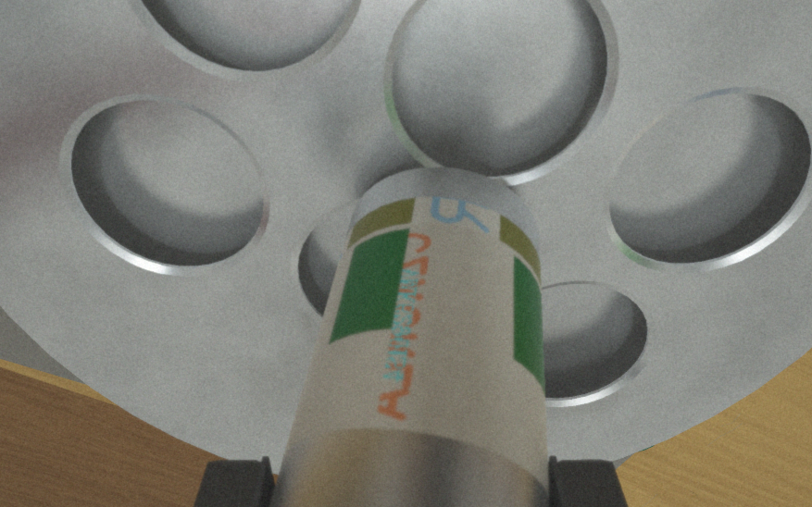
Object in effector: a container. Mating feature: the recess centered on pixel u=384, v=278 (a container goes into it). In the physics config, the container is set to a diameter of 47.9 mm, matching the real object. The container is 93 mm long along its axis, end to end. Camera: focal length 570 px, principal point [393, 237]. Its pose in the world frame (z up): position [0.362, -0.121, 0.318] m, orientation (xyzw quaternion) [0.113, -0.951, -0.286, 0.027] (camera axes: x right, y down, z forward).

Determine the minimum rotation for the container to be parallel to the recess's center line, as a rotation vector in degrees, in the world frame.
[14, -5, 0]
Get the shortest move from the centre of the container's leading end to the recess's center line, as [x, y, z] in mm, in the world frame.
[10.2, 25.0, 0.0]
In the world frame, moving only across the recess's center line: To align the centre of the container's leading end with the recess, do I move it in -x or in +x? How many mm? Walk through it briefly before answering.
Move right ≈ -16.5 mm, along [-0.96, -0.27, 0.00]
Move away from the camera ≈ 21.3 mm, along [-0.27, 0.96, 0.00]
x: -16.5 × -0.96 + 21.3 × -0.27 = 10.1 mm
Answer: 10.1 mm +x
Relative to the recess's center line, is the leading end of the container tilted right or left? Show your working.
Leading end at [443, 234]
50 mm back along its center line: [421, 414]
If it were straight, that would be at [459, 382]
The difference has a component of 37.3 px left
At about 5.23 px/mm, that's 37.3 / 5.23 = 7.1 mm
Its back end leans asin(7.1 / 50) = 8° that way, so its leading end points right
Answer: Right
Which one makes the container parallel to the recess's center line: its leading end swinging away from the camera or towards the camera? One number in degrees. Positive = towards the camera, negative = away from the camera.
-13
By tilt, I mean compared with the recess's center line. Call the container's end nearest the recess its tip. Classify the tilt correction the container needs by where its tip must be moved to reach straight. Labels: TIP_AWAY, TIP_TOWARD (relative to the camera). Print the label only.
TIP_AWAY
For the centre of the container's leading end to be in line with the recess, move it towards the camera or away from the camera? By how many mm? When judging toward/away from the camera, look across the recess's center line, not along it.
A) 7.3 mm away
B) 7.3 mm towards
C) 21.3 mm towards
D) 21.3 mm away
D
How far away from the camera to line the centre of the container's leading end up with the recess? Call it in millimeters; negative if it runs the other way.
21.3
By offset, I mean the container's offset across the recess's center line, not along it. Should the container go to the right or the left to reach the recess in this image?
The left
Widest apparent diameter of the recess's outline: 174 px
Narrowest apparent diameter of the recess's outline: 139 px
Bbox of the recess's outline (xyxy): [297, 203, 471, 342]
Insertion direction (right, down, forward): [0.01, -0.55, 0.83]
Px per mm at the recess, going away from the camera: 2.7
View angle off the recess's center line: 38°
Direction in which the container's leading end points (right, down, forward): [0.15, -0.72, 0.68]
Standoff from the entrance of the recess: 9.8 mm
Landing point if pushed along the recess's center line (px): [441, 215]
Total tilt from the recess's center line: 15°
